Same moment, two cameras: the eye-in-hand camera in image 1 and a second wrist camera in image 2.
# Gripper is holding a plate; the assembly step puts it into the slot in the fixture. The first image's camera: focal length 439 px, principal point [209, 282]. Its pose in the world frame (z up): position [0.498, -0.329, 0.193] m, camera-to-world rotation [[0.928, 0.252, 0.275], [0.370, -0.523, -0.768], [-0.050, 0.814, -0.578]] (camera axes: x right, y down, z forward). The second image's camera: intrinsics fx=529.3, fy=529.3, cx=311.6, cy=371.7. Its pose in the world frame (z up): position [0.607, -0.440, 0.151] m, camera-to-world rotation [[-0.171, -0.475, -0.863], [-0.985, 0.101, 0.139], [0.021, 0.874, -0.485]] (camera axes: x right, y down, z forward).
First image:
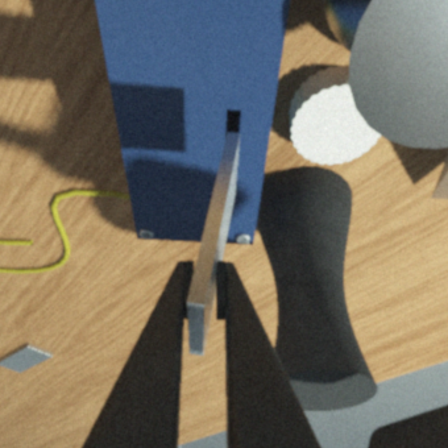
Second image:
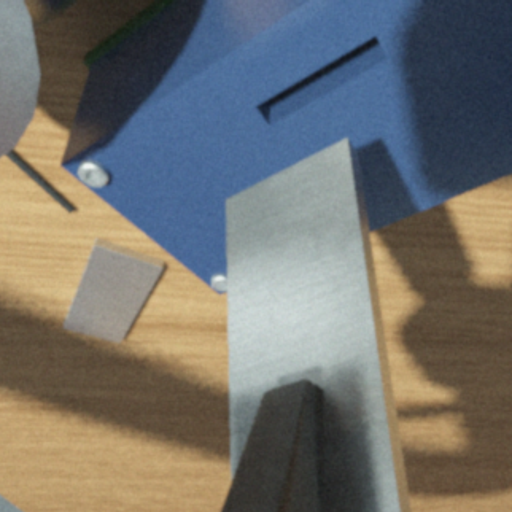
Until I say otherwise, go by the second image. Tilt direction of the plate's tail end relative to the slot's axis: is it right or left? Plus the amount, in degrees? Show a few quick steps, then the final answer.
Tip at [289, 176]
30 mm back along its center line: [299, 311]
If it were straight, that would be at [289, 301]
The difference has a component of 10.1 px right
At about 5.9 px/mm, that's 10.1 / 5.9 = 1.7 mm
Its tail end leans asin(1.7 / 30) = 3° that way, so its tip points left
=> Right, 3°
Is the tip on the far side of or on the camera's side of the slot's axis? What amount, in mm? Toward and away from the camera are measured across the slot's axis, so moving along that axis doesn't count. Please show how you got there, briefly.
The second image: tip at [289, 176], slot at [318, 83]
The first image: tip at [231, 165], slot at [231, 142]
Let g be the gap along the axis, d the offset away from the second image's camera, and s the offset to the right in the second image
s ≈ -6.4 mm
In the second image it looks 15.4 mm out along the axis: 0.54 g + 0.84 d + 0.04 s = 15.4
In the first image it looks 8.0 mm out along the axis: 0.6 g - 0.42 d + 0.68 s = 8.0
Solving: g = 23.2 mm, d = 3.7 mm
=> Far side, 3.7 mm
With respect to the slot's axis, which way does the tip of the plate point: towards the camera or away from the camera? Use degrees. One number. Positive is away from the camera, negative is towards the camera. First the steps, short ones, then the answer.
If it were straight, the plate would be seen about 41° from end-on
It's seen about 47° from end-on
Its tail end leans 47 - 41 = 6° away from the camera, so its tip points towards the camera
=> -6
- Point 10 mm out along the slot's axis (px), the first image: [231, 158]
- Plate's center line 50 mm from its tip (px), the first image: [207, 277]
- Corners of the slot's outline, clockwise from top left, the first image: [226, 109], [241, 110], [236, 170], [223, 169]
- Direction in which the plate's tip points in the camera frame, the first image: [0.17, -0.80, 0.57]
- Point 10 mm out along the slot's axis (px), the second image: [320, 114]
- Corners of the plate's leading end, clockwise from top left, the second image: [225, 198], [347, 136], [357, 152], [238, 210]
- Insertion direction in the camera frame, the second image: [-0.02, -0.87, 0.49]
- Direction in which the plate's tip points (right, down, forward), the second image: [-0.08, -0.92, 0.39]
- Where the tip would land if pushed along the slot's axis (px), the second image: [289, 101]
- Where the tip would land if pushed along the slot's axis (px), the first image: [232, 125]
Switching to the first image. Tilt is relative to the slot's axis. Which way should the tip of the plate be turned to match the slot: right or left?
Left
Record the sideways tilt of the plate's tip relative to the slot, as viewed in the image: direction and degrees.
Right, 7°
